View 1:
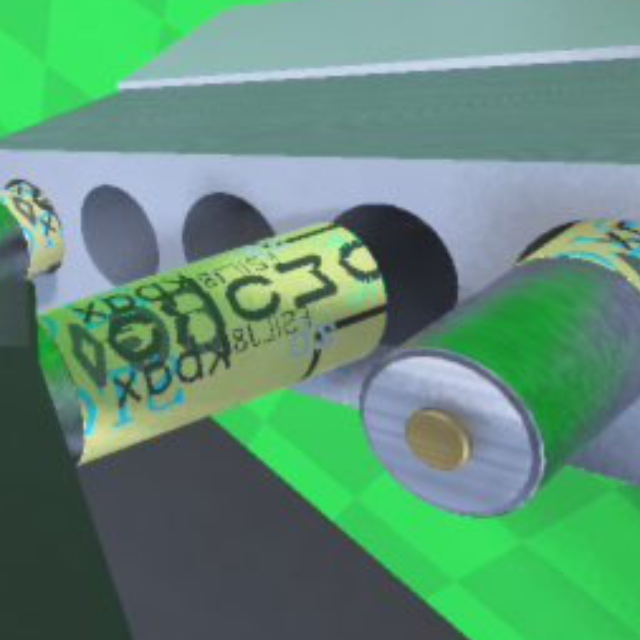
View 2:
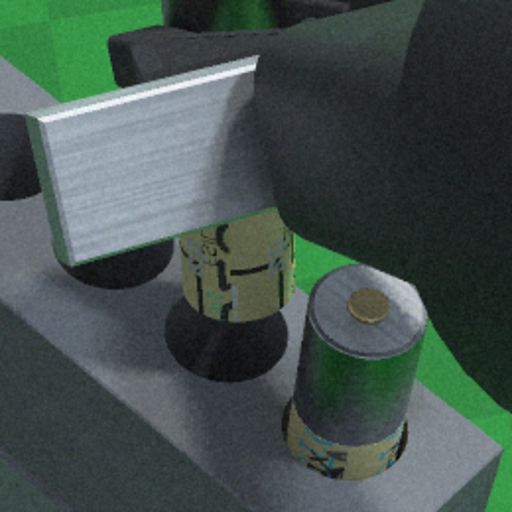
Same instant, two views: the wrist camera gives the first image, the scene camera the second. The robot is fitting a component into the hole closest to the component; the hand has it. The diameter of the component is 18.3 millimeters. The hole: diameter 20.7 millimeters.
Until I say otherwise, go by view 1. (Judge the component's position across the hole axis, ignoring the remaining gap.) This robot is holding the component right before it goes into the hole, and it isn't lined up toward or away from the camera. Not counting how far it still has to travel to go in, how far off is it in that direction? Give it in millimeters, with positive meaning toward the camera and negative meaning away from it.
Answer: +1.2 mm
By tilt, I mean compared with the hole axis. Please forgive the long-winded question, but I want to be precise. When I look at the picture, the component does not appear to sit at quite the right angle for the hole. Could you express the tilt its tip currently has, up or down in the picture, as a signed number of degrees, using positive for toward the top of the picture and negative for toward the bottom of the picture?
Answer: -11°
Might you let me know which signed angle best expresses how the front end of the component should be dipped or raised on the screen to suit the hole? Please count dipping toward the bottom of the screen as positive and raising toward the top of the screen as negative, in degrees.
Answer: -11°
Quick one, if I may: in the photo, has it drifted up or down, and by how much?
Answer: Up, 1.7 mm
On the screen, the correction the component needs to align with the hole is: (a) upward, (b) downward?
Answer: (b) downward
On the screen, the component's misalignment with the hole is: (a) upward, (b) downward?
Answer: (a) upward
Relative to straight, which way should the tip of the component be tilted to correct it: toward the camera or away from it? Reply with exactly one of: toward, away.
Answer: away
